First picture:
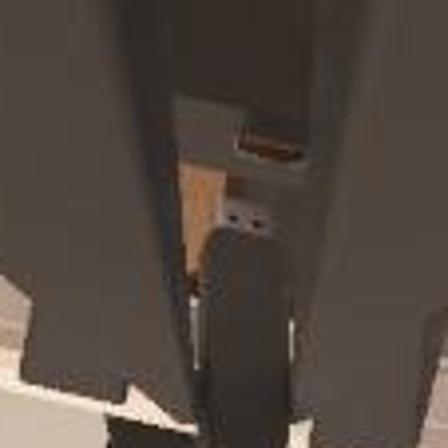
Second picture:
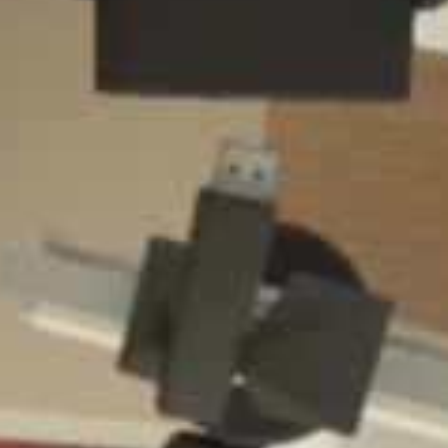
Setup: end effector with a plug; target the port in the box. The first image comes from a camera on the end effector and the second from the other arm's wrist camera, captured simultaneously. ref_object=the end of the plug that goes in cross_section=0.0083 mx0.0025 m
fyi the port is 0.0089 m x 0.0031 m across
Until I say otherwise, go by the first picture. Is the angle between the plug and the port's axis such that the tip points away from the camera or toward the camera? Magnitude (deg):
away, 11 deg

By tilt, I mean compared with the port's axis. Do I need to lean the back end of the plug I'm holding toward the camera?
No.

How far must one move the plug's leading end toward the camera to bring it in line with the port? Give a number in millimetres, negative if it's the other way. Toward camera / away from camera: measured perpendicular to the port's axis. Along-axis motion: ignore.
3

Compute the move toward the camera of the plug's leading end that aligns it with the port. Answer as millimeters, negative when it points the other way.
3

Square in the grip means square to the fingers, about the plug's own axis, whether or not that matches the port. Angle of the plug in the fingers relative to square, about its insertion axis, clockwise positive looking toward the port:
+18°

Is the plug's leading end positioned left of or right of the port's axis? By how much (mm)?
left, 2 mm

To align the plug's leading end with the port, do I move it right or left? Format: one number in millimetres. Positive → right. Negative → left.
2

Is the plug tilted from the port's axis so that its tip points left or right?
left

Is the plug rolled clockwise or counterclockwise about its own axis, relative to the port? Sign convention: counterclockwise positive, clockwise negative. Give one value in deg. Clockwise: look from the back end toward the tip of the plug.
-13
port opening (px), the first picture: (270, 149)
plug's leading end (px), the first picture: (242, 208)
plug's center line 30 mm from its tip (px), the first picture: (242, 404)
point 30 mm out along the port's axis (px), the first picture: (220, 365)
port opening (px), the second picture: (238, 96)
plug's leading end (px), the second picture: (250, 145)
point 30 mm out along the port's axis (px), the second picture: (229, 314)
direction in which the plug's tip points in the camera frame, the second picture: [0.22, -0.90, -0.38]
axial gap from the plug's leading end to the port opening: 7 mm
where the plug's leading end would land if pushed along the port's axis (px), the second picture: (253, 95)
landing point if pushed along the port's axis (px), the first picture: (253, 162)

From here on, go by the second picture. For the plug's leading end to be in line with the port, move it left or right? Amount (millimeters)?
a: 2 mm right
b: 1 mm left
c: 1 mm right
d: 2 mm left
d
